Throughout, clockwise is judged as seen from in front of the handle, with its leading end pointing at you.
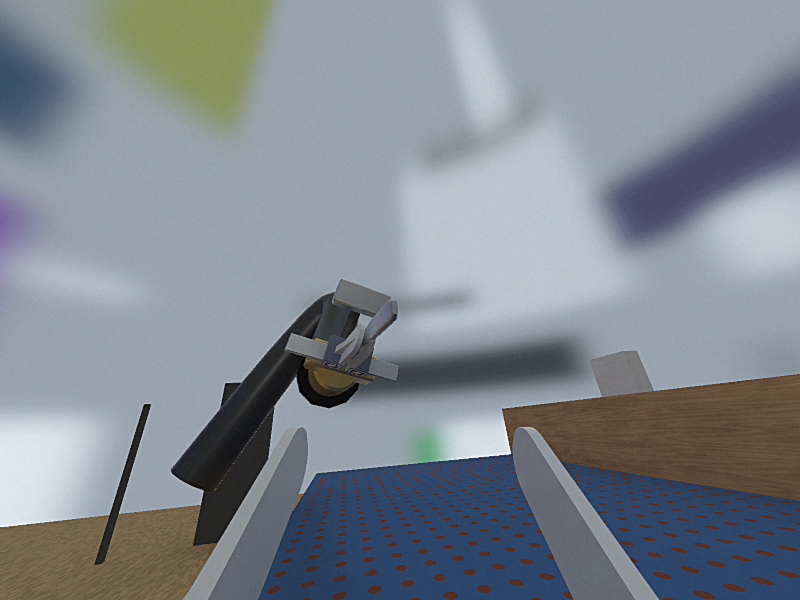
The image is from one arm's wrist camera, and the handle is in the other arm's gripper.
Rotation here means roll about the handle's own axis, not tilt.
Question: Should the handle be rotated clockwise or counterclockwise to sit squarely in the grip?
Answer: clockwise
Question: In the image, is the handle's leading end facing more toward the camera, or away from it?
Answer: toward
